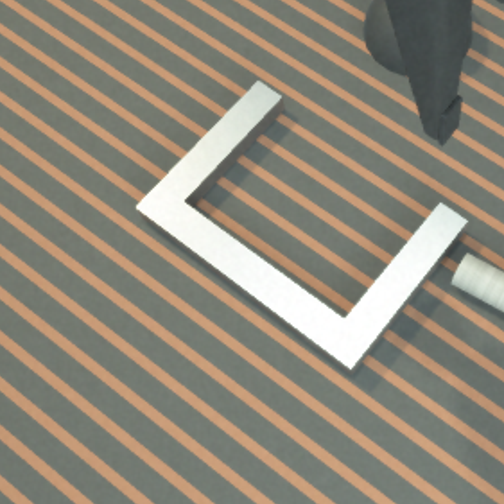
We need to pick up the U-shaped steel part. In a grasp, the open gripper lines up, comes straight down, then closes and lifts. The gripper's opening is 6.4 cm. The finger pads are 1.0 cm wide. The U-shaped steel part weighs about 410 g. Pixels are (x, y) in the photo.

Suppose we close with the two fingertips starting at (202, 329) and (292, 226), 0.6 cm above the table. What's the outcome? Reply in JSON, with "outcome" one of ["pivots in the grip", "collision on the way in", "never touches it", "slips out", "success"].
{"outcome": "success"}
